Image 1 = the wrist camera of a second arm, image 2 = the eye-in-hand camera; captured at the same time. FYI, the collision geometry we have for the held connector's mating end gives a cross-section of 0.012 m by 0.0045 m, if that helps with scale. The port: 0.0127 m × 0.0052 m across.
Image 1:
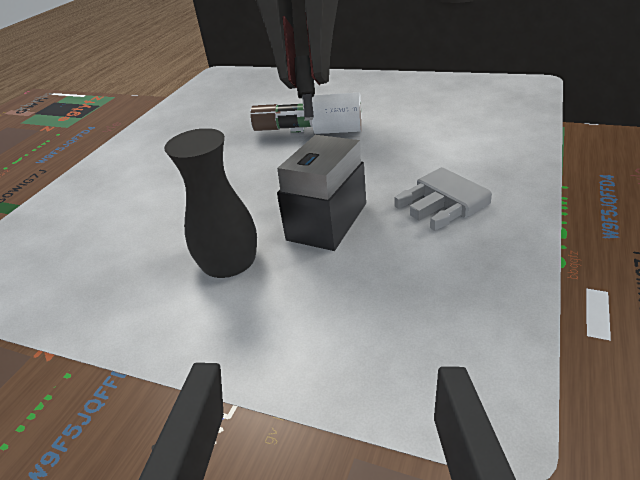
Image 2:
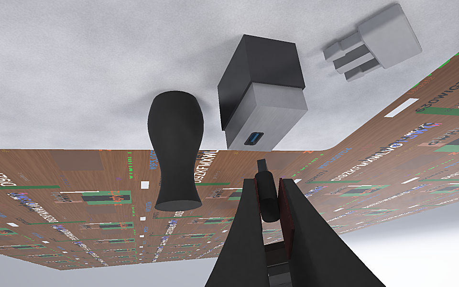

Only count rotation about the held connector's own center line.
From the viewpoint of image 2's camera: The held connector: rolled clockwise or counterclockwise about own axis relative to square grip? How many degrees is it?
Counterclockwise, 15 degrees
